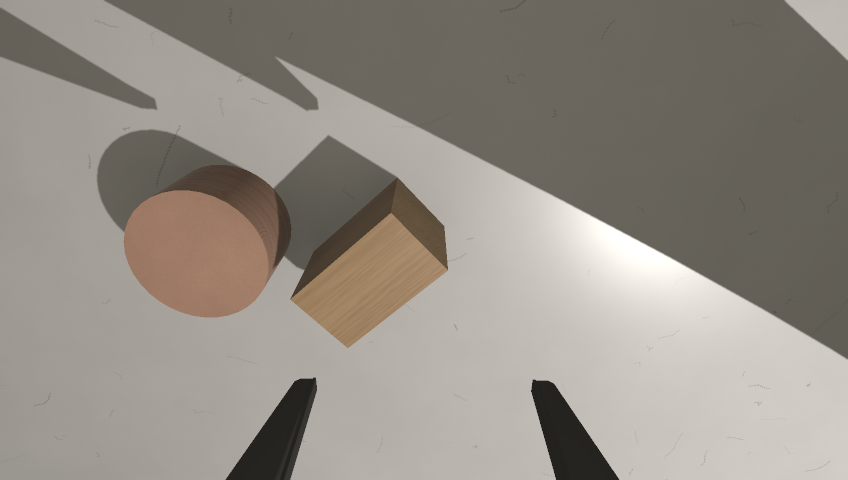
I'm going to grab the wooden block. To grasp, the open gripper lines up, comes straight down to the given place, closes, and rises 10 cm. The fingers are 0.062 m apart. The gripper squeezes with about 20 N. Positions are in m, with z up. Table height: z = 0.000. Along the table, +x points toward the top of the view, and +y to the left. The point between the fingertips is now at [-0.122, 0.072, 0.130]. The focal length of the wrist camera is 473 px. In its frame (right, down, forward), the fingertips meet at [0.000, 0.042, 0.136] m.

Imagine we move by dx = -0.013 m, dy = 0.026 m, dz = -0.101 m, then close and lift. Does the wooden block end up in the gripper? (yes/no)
yes
